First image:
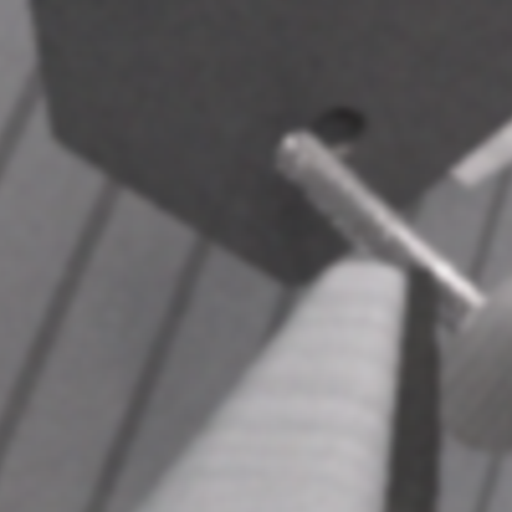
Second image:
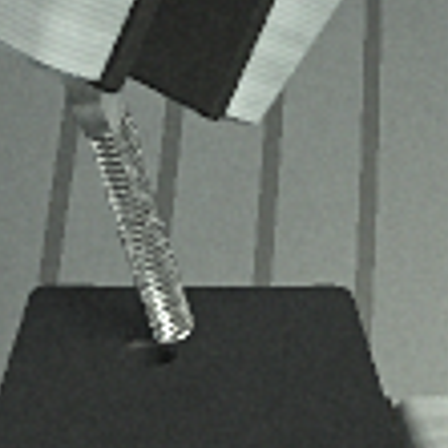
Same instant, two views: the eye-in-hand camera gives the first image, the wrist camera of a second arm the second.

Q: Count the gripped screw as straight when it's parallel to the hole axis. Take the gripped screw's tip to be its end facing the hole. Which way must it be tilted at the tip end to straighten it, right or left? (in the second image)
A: left
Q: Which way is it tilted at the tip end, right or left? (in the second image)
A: right
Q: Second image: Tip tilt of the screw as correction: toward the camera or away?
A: As correction, the tip should be tilted 16° toward the camera.
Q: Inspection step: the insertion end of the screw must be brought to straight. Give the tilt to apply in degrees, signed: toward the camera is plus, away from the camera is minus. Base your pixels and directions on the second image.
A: 16°
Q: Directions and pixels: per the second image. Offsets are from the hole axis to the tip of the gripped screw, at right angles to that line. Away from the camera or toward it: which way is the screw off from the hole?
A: away
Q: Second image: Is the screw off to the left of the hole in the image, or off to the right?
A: It's off to the right.
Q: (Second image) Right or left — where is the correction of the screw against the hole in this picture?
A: Left
